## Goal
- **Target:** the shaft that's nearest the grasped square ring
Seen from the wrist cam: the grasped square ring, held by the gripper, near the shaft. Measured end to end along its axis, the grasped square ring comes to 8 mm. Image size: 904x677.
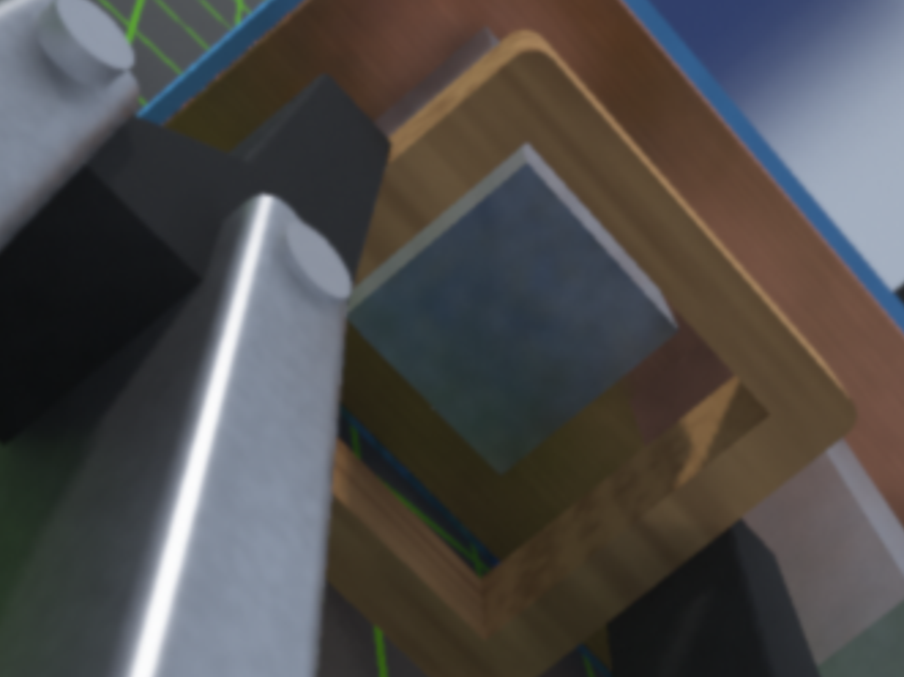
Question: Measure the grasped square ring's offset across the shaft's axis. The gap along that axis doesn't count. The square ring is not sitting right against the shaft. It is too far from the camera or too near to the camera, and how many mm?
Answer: Too far from the camera, by 3 mm.
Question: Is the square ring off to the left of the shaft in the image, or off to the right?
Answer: It's off to the left.
